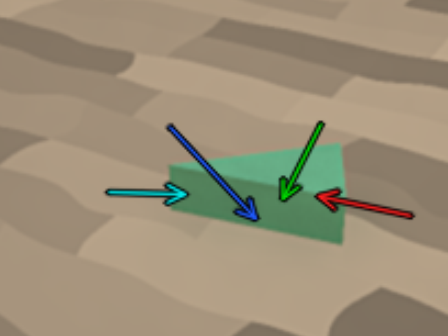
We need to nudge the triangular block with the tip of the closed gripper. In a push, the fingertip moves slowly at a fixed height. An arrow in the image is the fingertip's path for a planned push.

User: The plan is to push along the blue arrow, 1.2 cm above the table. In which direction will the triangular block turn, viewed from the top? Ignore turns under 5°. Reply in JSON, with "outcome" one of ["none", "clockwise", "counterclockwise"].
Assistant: {"outcome": "counterclockwise"}
